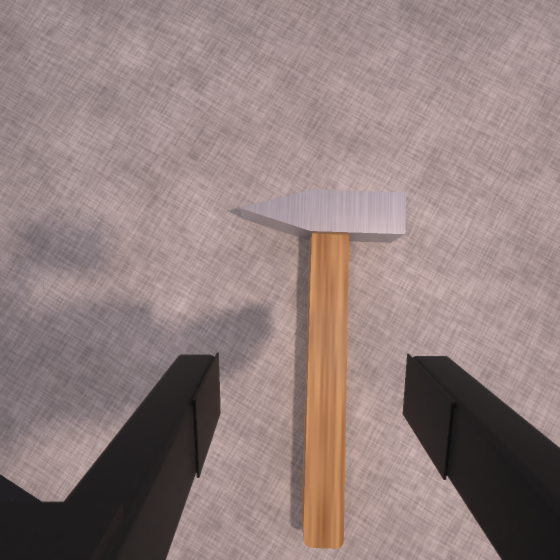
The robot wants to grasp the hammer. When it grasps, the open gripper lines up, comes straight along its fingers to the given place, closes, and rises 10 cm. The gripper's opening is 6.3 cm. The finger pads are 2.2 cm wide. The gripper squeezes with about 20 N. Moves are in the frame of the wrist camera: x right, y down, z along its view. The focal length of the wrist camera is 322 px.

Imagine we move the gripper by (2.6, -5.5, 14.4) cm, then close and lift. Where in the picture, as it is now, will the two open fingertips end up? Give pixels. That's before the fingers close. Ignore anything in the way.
(286, 254) and (366, 254)

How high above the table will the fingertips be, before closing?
1.6 cm

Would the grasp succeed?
Yes
